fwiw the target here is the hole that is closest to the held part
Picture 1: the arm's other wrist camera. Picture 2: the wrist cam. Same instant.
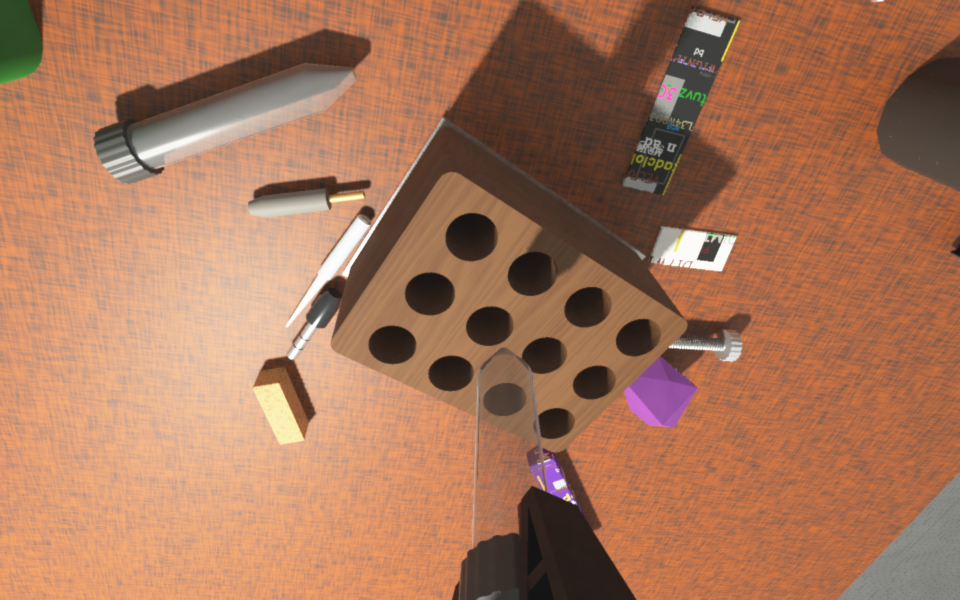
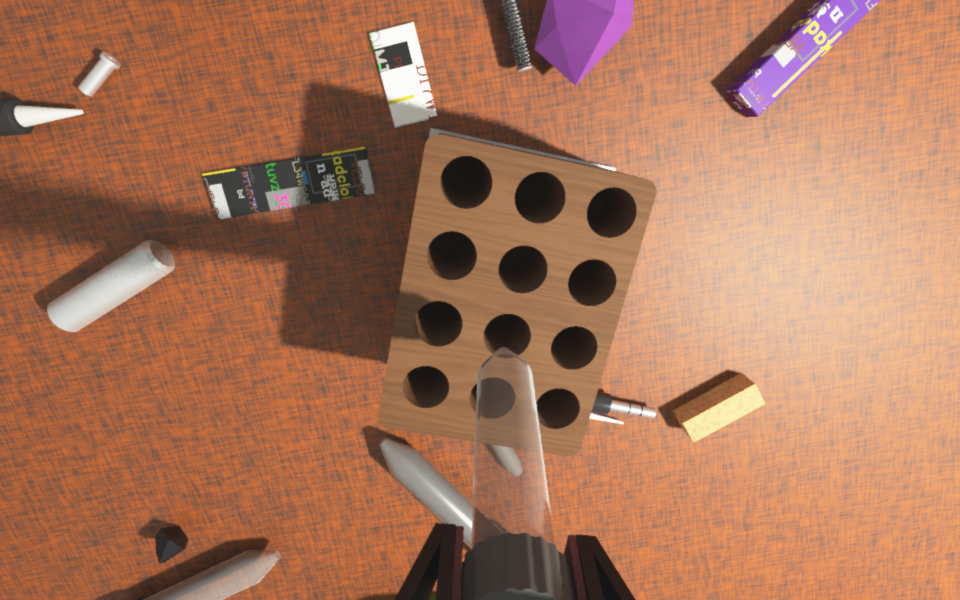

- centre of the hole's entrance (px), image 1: (489, 326)
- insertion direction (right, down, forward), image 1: [-0.08, -0.52, 0.85]
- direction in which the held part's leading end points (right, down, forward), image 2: [0.01, -0.42, 0.91]

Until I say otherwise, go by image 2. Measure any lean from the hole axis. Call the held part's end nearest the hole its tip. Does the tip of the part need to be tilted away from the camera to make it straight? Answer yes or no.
yes
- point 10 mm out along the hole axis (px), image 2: (509, 344)
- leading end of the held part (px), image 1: (503, 352)
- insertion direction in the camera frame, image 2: [-0.05, -0.30, 0.95]
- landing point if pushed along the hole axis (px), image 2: (498, 332)
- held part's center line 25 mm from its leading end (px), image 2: (505, 388)
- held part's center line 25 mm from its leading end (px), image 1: (505, 388)

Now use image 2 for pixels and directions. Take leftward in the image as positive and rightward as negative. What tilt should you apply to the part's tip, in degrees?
5.6°

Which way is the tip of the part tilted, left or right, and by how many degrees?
Right, 5.6 degrees
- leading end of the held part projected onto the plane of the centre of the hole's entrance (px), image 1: (497, 321)

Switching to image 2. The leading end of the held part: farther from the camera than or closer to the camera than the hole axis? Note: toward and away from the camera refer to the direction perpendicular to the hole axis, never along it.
closer

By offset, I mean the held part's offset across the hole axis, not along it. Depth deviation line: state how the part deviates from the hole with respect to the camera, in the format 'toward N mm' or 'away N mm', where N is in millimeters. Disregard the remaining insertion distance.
toward 2.9 mm
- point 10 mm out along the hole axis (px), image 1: (492, 340)
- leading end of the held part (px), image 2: (503, 352)

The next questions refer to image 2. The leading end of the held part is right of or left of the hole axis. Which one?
left
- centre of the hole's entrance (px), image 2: (507, 336)
